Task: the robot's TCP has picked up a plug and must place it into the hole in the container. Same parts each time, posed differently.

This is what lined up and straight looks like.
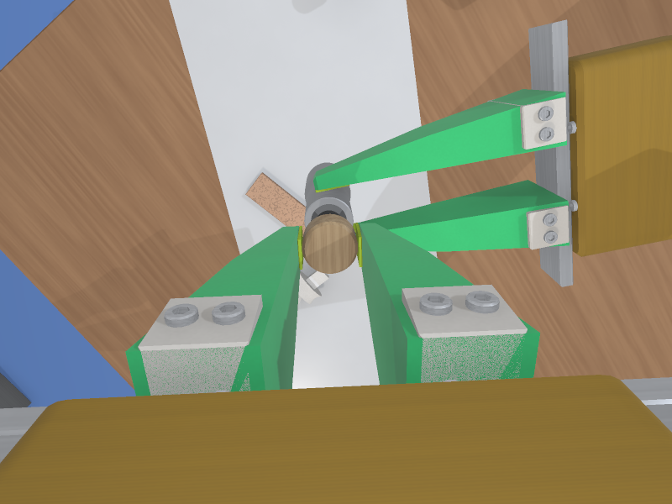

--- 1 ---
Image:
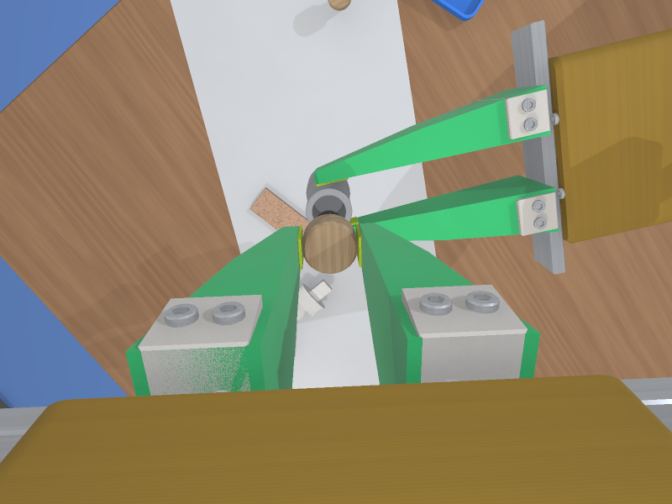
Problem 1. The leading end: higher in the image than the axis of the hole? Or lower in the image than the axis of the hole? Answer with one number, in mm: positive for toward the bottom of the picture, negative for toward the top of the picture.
+2

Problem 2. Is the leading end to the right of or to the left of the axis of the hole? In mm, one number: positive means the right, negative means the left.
0

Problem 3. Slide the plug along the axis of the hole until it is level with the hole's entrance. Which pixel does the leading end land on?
(328, 215)

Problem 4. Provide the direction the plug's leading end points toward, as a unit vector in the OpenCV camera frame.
[-0.03, -0.37, 0.93]

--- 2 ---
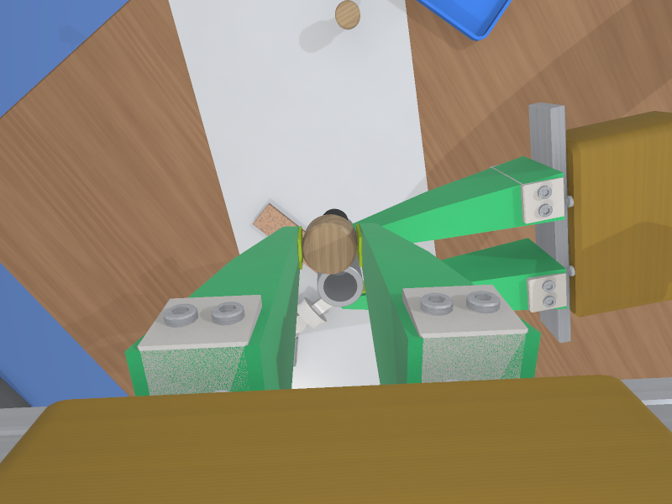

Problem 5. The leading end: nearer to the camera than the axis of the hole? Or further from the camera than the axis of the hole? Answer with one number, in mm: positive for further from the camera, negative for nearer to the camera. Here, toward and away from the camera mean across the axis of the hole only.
-32

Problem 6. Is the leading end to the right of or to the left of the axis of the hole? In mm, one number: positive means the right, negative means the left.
0

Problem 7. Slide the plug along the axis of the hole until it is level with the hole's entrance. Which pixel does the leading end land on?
(334, 219)

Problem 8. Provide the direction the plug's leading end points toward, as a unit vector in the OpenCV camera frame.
[0.07, -0.40, 0.91]

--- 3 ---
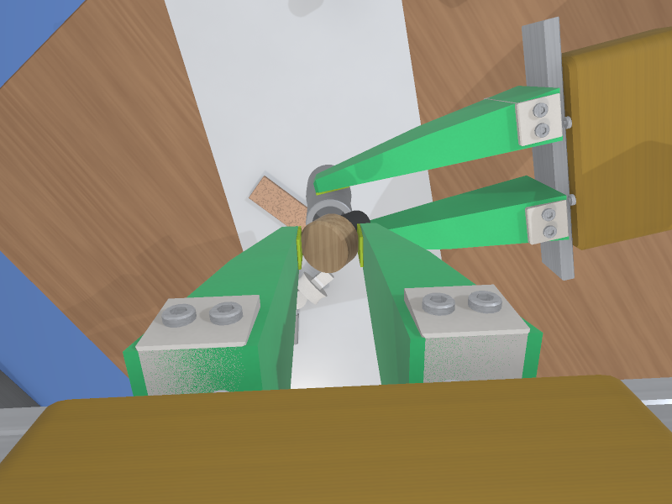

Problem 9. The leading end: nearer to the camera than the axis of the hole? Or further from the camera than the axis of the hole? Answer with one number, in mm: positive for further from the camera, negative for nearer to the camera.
-1

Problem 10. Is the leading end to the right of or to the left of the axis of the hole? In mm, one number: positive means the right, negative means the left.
+12

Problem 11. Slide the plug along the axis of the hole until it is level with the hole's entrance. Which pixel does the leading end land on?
(356, 217)

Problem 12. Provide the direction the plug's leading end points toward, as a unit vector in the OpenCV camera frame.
[0.48, -0.35, 0.81]

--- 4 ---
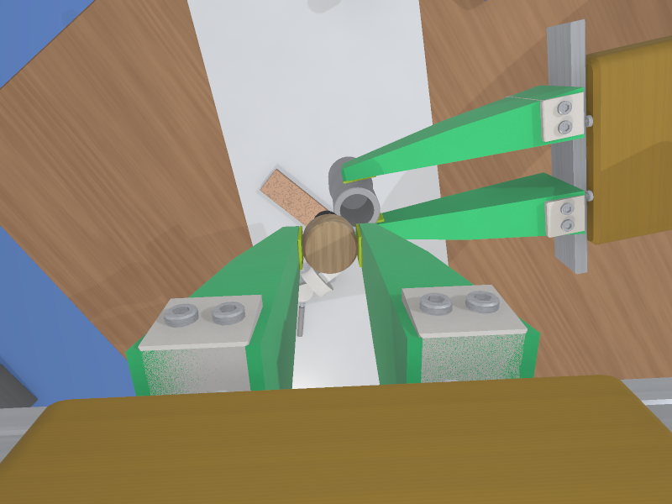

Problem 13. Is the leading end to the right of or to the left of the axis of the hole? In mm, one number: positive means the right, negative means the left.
-14

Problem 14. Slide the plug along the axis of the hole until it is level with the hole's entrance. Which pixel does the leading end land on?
(326, 214)

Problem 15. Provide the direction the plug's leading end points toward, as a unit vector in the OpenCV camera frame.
[-0.07, -0.36, 0.93]

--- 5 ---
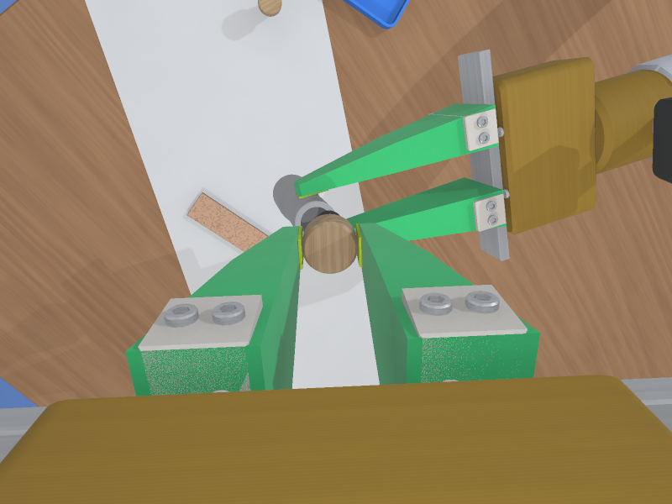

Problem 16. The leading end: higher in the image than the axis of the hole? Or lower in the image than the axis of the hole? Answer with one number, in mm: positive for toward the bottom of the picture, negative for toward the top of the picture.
-7

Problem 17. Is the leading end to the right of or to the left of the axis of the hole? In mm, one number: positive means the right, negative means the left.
-1

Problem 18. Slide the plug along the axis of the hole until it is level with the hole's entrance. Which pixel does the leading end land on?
(314, 207)

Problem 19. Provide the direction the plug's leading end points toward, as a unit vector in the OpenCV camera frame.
[-0.03, -0.37, 0.93]

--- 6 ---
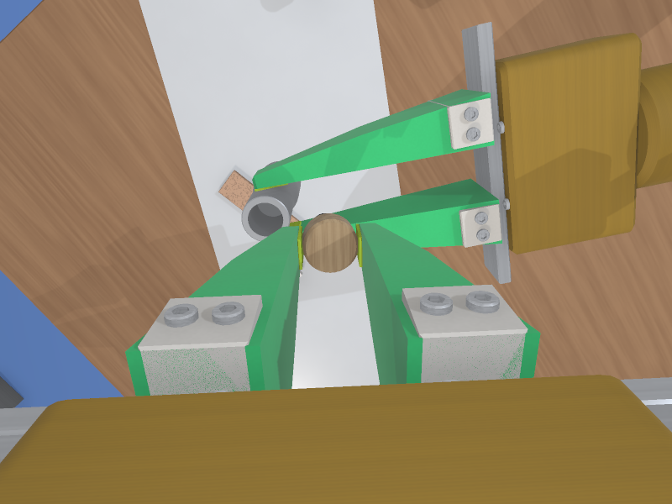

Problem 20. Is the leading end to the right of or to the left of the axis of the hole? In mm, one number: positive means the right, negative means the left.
+26

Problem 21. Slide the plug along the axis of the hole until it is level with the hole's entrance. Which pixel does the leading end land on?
(324, 221)

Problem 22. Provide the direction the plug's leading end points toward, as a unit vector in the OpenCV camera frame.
[-0.10, -0.30, 0.95]
